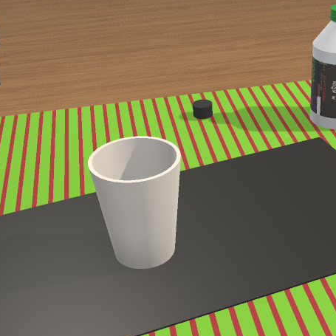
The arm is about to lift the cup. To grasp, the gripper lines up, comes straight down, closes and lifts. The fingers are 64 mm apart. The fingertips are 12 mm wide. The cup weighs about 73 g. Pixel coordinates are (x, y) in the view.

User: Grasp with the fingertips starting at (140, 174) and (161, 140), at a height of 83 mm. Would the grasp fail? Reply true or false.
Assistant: false
